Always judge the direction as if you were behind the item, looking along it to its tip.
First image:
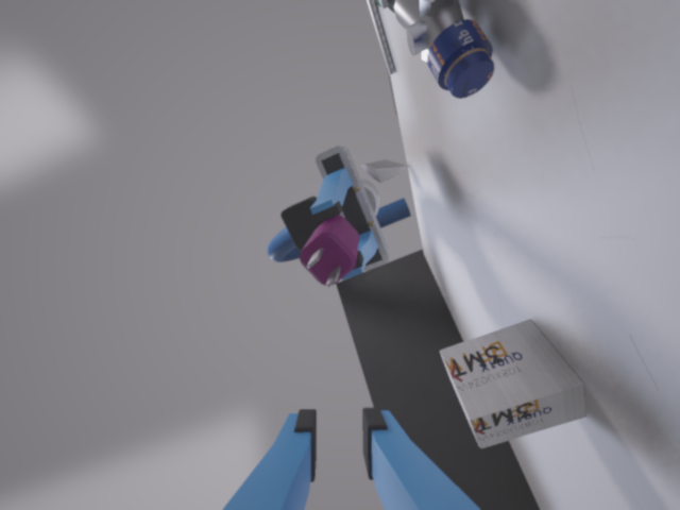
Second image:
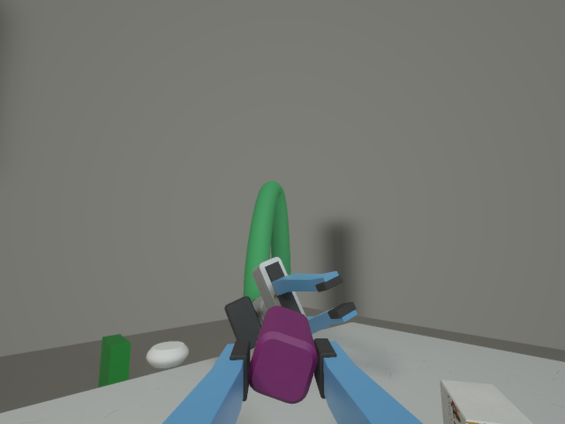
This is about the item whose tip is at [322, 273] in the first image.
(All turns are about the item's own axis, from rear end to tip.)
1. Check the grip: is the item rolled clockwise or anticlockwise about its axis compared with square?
Clockwise
